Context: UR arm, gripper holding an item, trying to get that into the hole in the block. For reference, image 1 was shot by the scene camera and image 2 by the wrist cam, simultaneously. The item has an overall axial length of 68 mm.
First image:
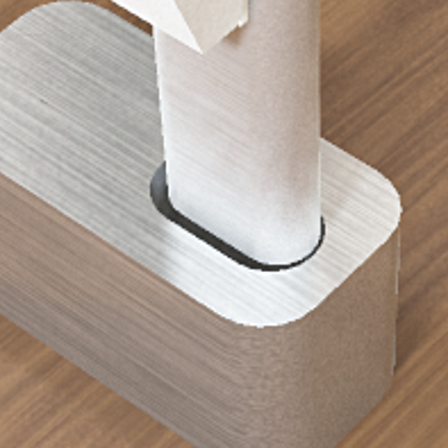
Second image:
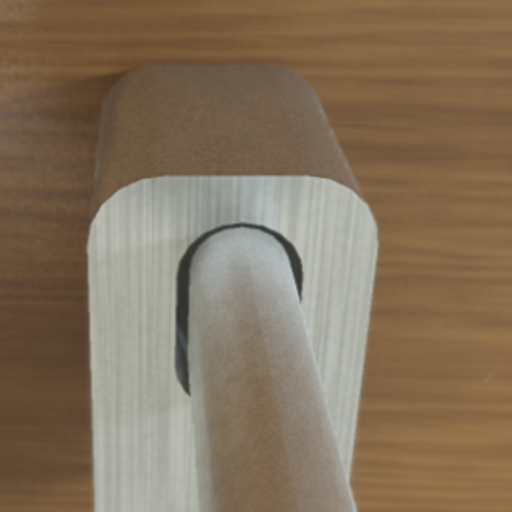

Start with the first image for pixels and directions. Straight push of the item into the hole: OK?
Yes. It's lined up and straight, so slide it straight in.

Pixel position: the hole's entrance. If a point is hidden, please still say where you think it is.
(236, 208)

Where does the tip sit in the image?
(243, 211)

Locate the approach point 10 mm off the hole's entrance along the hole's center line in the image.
(233, 153)

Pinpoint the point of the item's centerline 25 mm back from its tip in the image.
(236, 65)

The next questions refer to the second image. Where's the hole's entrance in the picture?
(237, 321)

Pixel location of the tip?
(237, 314)

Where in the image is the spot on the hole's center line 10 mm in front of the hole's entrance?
(247, 381)

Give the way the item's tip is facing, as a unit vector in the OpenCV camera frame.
[0.00, -0.42, 0.91]

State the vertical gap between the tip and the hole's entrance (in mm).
0.2 mm

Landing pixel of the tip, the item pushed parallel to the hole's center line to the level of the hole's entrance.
(237, 313)

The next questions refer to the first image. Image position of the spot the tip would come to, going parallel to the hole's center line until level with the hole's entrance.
(243, 212)
